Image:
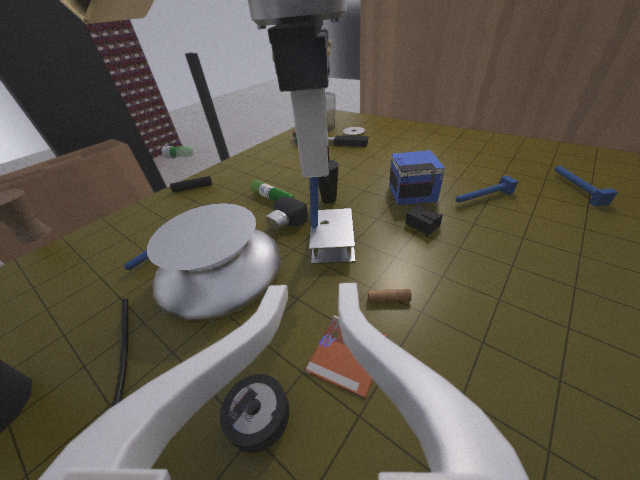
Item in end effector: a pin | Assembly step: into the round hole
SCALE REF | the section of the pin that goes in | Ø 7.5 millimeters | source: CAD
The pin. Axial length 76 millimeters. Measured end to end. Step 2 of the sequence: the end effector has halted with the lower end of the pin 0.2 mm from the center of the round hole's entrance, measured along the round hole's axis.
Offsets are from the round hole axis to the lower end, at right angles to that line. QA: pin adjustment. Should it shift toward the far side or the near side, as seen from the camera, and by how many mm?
Far side, 5.2 mm

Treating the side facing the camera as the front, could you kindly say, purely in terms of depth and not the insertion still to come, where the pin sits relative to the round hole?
In front of it

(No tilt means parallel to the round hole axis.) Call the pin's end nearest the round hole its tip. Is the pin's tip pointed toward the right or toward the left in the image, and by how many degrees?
Toward the left, 5.4°

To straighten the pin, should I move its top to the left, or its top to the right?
Top to the left

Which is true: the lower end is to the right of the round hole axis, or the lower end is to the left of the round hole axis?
left

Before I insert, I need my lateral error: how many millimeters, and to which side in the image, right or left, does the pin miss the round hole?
10.8 mm, left
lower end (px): (314, 227)
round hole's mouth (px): (324, 223)
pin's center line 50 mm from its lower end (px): (313, 182)
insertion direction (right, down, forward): [0.08, 0.75, 0.65]
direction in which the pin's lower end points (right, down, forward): [-0.03, 0.71, 0.70]
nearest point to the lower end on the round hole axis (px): (324, 222)
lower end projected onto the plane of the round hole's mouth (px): (314, 227)
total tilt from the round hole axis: 6.7 degrees
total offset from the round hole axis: 12.0 mm
